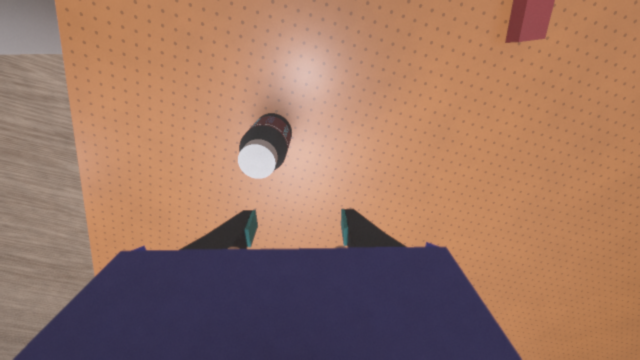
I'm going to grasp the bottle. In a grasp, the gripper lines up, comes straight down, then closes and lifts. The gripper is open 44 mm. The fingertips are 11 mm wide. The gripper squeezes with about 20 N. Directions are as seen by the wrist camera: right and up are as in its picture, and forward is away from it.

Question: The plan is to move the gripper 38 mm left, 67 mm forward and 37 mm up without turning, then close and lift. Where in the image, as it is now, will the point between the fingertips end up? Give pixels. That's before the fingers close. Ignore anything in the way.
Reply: (259, 158)

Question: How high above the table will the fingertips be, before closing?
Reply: 71 mm

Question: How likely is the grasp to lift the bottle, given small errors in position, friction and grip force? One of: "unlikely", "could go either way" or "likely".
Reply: likely
